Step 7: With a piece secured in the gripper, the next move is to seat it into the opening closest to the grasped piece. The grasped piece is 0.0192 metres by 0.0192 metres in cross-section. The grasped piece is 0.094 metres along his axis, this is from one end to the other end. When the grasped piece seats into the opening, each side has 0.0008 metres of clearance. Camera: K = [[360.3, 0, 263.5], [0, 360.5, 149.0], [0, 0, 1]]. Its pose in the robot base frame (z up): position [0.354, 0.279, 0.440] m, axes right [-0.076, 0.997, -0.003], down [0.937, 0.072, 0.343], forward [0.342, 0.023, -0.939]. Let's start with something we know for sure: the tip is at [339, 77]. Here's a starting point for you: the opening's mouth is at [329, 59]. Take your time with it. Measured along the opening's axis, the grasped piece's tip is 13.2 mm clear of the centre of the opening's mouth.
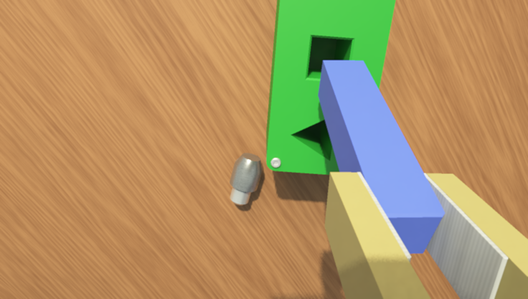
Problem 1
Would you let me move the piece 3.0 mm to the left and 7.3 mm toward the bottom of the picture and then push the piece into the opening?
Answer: No. That move goes the wrong way. Swing the piece's rear end 2 deg to the left and 20 deg toward the top of the picture, pivoting on its tip. Turn it 3 deg clockwise, as seen from its rear end. Move the piece 3.0 mm to the left and 7.3 mm toward the top of the picture. Then slide it straight in.
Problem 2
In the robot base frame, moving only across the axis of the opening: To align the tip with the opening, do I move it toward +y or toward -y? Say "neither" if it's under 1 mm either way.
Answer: -y
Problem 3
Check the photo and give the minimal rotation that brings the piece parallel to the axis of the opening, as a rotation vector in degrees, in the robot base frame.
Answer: [4, -20, 0]
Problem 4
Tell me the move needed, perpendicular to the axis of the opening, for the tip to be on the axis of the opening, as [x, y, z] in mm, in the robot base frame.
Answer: [-7.1, -3.6, 0.0]
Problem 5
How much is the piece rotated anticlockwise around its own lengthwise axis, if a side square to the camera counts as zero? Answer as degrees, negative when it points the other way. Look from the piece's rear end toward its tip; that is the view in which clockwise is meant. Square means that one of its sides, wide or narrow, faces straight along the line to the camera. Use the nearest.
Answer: -28
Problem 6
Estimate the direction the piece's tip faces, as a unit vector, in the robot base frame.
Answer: [-0.34, -0.07, -0.94]
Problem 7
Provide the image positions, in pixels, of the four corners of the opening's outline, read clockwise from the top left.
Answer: [312, 36], [352, 40], [346, 81], [307, 78]
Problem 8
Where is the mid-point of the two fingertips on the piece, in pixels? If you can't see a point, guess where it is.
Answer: [386, 200]
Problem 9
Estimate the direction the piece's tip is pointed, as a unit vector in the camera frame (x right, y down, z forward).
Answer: [-0.04, -0.65, 0.76]
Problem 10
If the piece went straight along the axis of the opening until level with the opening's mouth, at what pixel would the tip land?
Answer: [334, 73]
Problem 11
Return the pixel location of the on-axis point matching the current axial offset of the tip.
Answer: [334, 62]
